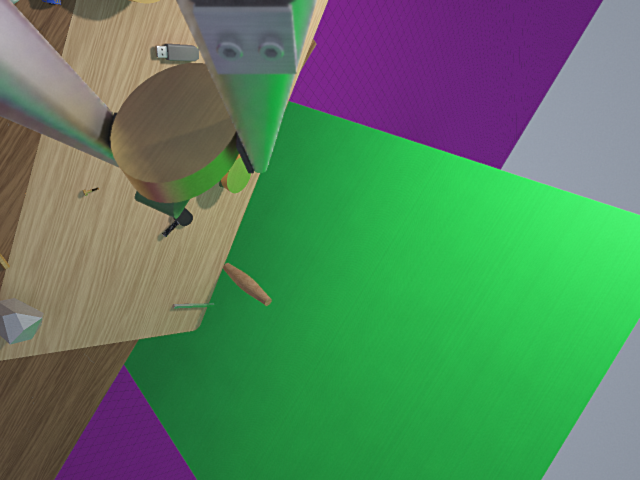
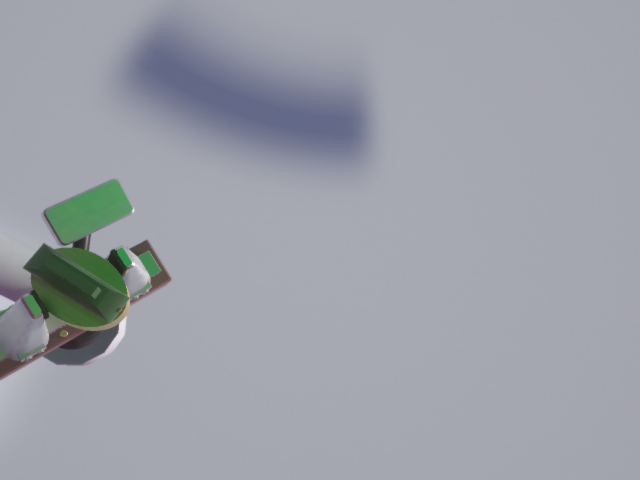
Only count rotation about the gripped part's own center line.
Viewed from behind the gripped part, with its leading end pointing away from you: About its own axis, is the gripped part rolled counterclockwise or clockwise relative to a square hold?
Clockwise
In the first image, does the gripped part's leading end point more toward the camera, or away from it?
Away
